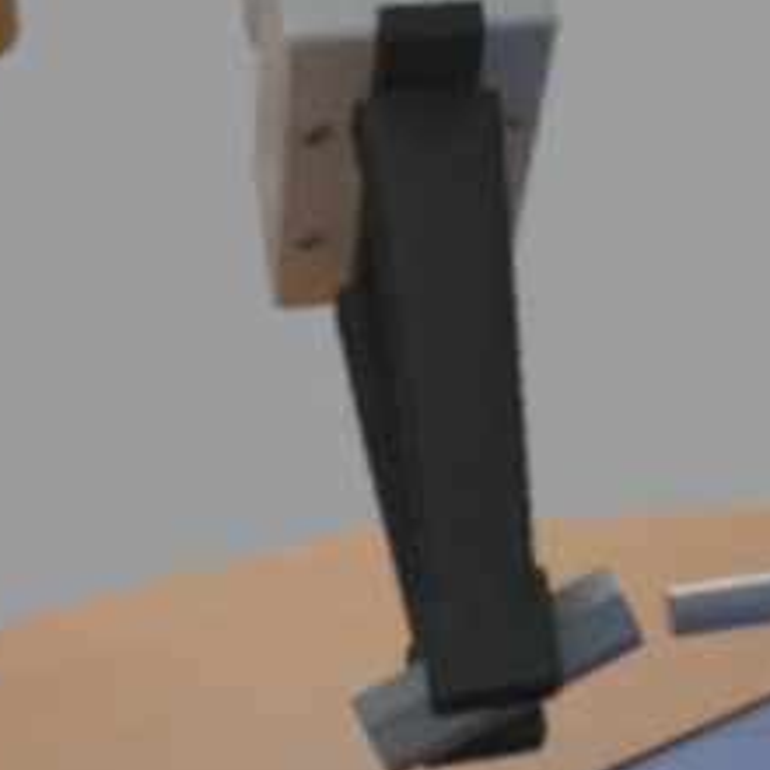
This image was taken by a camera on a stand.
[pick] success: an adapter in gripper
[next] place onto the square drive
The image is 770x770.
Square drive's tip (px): (670, 613)
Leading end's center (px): (626, 604)
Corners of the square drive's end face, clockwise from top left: (663, 588), (672, 593), (676, 638), (667, 633)
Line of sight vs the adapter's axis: 86°
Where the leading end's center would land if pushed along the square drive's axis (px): (655, 599)
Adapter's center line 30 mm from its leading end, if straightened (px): (410, 635)
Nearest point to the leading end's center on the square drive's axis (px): (640, 618)
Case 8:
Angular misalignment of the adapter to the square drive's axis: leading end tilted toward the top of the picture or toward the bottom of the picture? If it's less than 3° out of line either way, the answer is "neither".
Up
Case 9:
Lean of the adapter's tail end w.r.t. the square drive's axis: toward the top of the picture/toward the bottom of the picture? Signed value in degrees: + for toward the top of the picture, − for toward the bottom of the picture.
-20
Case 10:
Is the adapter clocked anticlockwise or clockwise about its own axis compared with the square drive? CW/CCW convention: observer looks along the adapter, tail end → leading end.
Anticlockwise
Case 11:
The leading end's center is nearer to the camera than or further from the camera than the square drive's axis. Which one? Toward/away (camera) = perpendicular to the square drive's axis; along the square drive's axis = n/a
Further
